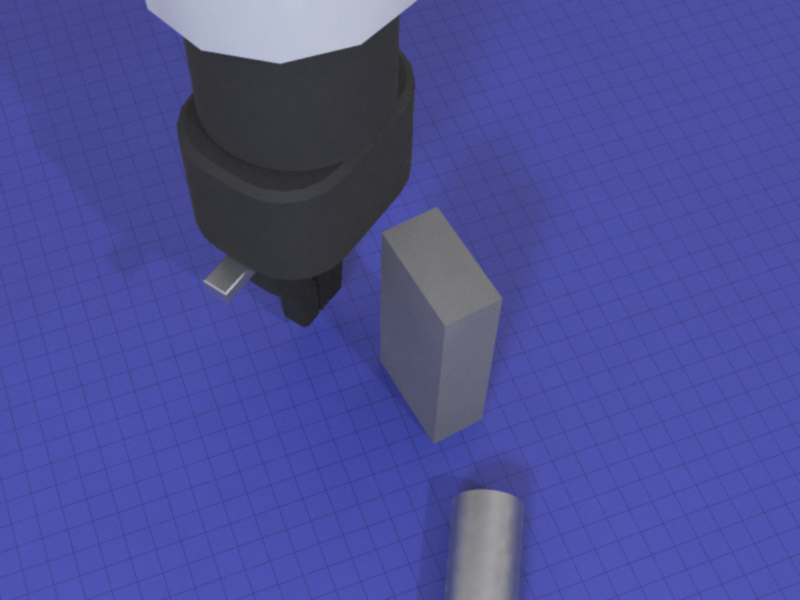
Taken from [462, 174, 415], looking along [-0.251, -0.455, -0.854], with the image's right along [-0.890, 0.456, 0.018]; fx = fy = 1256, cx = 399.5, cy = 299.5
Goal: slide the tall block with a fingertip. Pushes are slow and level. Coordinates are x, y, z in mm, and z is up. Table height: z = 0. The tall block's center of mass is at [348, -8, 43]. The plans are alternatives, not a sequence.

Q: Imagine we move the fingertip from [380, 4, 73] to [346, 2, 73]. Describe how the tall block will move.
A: It starts to tip over.

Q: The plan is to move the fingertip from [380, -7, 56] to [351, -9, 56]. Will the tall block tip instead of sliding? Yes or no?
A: Yes
